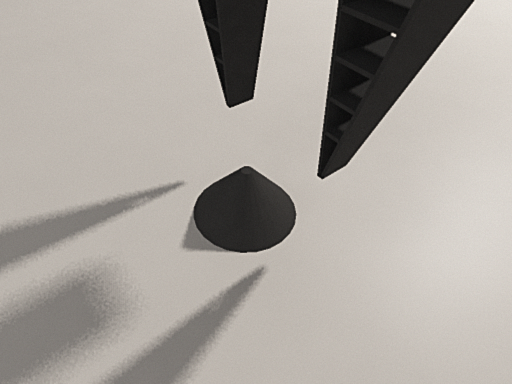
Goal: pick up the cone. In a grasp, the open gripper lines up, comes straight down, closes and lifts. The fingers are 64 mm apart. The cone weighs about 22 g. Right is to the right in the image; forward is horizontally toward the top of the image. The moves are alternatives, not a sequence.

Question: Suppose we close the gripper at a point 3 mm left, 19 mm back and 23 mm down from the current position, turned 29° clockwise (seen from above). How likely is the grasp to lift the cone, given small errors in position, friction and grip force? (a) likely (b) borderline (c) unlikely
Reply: c

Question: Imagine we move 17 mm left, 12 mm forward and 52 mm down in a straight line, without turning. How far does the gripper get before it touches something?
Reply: About 34 mm
